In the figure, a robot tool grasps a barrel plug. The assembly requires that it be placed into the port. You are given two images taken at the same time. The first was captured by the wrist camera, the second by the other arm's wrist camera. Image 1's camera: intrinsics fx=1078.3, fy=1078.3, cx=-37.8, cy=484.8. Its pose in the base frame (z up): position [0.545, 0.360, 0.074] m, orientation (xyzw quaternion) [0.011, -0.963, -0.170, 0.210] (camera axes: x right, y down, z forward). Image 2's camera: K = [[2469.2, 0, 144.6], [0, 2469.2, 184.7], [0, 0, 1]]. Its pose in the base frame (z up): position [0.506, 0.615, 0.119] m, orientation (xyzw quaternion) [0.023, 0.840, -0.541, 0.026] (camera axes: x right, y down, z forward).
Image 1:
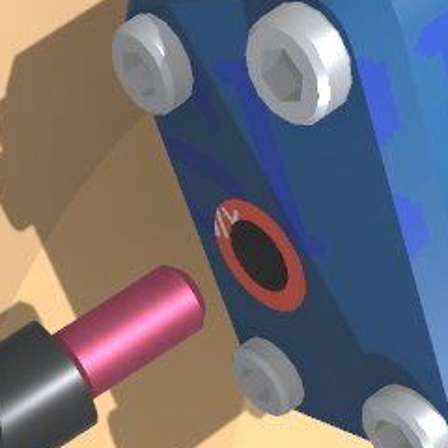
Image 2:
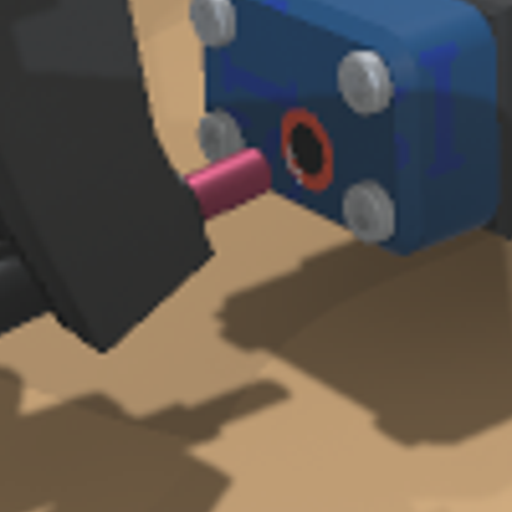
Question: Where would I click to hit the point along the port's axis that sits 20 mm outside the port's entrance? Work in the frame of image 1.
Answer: (40, 409)
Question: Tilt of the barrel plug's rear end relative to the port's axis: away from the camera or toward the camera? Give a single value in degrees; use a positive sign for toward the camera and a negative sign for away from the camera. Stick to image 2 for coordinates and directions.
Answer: -2
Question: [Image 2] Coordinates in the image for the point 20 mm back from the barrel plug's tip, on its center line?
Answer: (111, 237)
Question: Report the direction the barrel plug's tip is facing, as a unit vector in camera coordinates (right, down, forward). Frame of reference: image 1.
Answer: [0.84, -0.54, 0.08]
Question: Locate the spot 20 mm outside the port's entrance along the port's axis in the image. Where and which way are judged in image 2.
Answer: (157, 203)
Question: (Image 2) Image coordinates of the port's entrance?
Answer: (307, 149)
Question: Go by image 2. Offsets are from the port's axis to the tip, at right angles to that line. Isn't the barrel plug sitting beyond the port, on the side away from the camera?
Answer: Yes
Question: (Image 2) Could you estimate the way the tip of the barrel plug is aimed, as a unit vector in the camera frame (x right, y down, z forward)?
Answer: [0.81, -0.37, 0.46]
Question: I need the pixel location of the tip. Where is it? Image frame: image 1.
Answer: (189, 291)
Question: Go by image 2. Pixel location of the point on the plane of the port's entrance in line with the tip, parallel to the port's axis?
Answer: (304, 152)
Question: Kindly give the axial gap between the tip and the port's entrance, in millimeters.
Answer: 6
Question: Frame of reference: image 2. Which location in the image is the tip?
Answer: (261, 168)
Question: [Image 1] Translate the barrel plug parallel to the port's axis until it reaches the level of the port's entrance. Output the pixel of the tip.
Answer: (251, 248)
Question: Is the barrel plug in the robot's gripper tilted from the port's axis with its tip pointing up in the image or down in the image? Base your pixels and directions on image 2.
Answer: up
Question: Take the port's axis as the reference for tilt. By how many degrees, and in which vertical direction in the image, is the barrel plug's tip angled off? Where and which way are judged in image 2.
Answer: 4° up
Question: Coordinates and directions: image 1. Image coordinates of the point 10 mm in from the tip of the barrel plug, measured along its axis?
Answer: (74, 365)
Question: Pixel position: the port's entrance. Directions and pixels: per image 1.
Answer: (258, 256)
